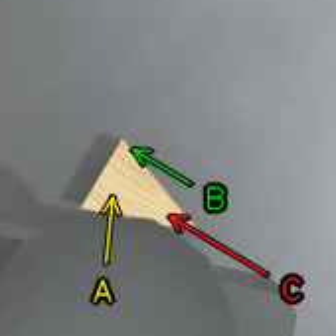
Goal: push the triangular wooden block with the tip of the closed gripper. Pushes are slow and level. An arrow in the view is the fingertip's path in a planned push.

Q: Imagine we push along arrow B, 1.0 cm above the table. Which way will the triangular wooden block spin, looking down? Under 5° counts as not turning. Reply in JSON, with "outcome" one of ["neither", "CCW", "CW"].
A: {"outcome": "CCW"}
